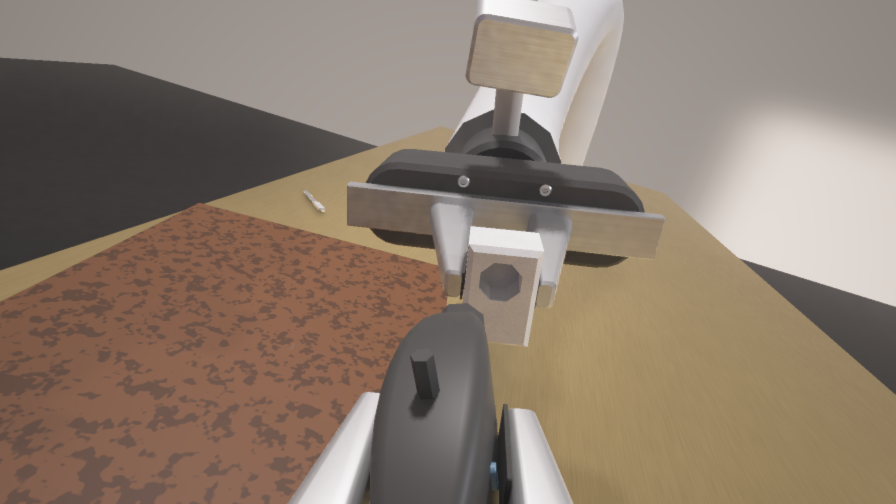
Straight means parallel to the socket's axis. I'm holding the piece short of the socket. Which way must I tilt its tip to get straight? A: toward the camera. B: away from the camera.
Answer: B
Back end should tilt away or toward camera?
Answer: toward
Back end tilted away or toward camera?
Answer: away
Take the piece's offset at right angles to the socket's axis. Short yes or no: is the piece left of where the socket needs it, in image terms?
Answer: Yes
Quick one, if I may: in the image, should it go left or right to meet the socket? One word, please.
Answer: right
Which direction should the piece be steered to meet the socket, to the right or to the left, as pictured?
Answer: It should be steered to the right.
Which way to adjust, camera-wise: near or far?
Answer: Far.
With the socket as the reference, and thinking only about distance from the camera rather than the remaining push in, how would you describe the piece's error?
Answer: Closer to the camera than the target
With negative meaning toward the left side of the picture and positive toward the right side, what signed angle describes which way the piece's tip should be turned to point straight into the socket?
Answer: -2°
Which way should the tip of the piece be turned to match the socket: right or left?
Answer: Left
